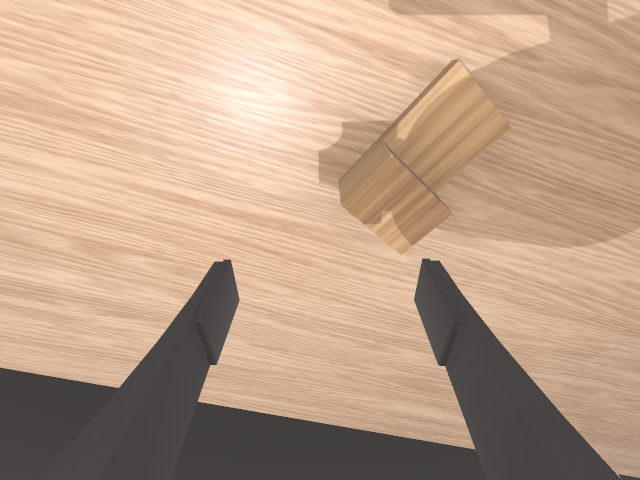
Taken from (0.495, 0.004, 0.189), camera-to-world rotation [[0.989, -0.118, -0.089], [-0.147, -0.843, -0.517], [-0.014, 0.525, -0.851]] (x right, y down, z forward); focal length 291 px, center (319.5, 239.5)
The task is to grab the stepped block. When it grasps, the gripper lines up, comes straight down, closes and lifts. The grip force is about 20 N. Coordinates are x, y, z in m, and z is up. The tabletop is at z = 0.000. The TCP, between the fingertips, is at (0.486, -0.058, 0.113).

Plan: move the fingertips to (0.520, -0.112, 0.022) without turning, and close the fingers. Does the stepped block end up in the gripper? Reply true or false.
false
